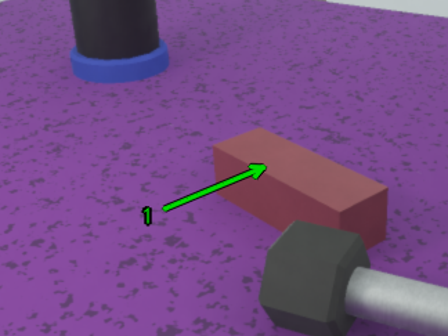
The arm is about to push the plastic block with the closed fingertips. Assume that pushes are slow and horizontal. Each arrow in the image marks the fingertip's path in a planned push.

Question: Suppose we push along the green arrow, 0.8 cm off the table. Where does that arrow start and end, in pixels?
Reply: From (165, 208) to (263, 167)

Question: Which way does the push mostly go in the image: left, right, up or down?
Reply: right

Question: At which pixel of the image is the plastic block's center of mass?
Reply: (296, 190)

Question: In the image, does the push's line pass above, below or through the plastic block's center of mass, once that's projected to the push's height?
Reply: Above it

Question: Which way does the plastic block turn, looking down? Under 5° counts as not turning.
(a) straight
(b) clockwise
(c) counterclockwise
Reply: b
